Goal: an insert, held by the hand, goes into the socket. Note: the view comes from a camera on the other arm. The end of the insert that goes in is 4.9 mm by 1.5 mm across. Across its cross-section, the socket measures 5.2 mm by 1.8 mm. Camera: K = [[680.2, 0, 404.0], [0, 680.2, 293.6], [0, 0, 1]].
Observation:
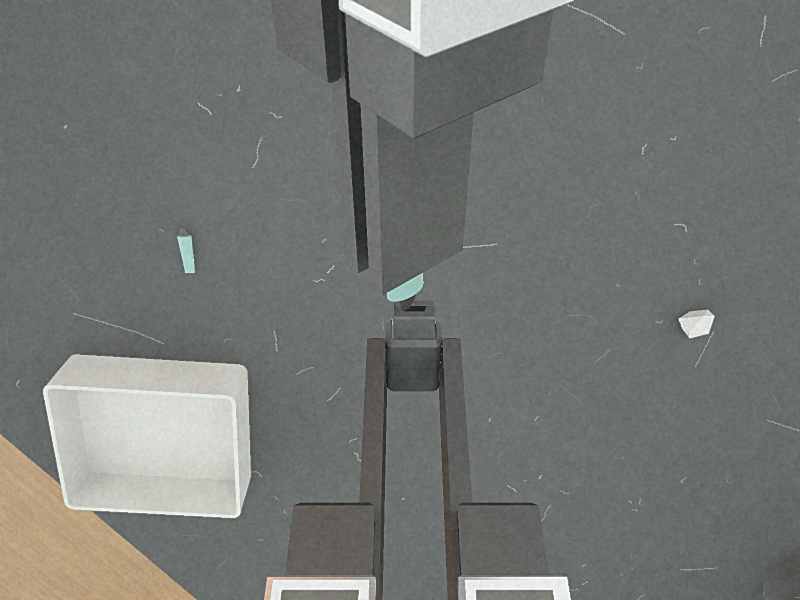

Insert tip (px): [405, 309]
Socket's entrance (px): [413, 308]
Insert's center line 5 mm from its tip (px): [405, 291]
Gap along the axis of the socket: 1.1 mm
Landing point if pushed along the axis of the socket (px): [405, 312]
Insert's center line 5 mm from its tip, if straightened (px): [405, 291]
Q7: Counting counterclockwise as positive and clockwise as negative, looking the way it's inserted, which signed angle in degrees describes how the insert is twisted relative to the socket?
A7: 39°
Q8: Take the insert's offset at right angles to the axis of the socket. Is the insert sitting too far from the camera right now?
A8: No
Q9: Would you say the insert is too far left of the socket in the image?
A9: Yes
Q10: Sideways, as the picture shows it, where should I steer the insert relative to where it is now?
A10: Further right
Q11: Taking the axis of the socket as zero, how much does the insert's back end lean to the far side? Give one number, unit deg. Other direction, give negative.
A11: 0
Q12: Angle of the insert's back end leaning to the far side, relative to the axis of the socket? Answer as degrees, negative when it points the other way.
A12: 0
